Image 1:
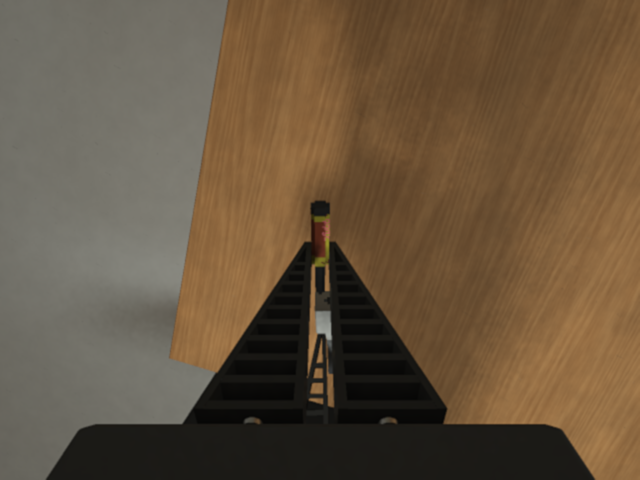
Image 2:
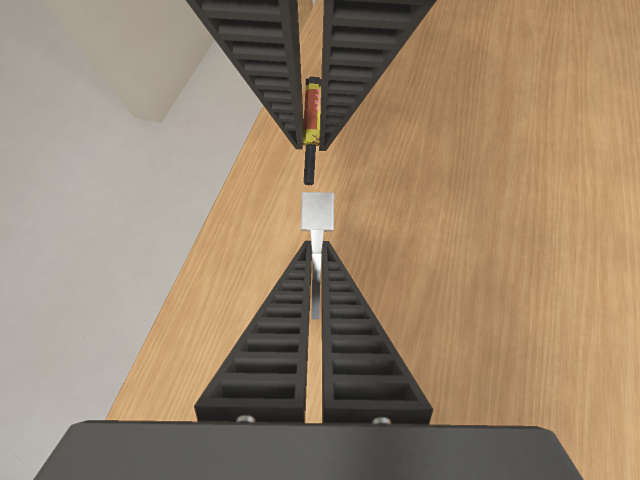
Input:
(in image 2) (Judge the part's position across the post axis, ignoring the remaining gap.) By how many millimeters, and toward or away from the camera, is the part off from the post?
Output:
1.5 mm toward the camera.
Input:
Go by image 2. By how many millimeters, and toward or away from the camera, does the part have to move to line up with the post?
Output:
1.5 mm away from the camera.
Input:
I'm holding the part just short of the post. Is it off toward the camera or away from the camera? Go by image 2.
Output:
It's off toward the camera.
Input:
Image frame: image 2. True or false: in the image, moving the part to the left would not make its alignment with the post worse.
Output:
True
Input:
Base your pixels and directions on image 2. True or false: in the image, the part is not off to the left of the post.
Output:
True
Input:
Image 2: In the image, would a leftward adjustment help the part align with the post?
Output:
Yes
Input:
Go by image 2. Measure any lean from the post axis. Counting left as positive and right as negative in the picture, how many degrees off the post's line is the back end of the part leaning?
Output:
-2°
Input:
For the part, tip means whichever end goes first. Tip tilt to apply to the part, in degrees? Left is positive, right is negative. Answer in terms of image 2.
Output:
-2°
